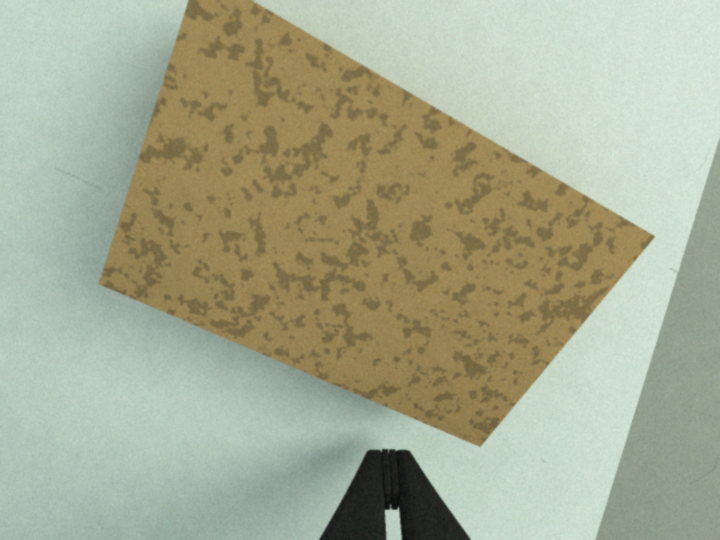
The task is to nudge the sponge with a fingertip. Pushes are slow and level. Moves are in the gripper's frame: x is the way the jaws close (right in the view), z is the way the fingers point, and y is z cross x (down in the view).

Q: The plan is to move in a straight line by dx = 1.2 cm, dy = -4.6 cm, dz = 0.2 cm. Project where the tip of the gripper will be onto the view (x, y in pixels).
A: [443, 322]

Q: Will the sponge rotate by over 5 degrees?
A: Yes.
